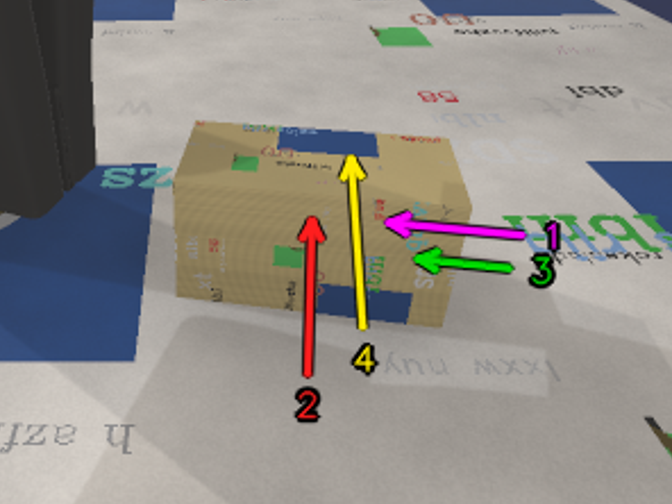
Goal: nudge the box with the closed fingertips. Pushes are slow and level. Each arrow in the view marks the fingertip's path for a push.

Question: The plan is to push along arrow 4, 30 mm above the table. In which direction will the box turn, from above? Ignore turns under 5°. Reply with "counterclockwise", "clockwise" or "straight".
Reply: counterclockwise

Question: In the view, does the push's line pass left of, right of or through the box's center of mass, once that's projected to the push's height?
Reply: Right of it

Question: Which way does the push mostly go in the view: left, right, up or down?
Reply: up
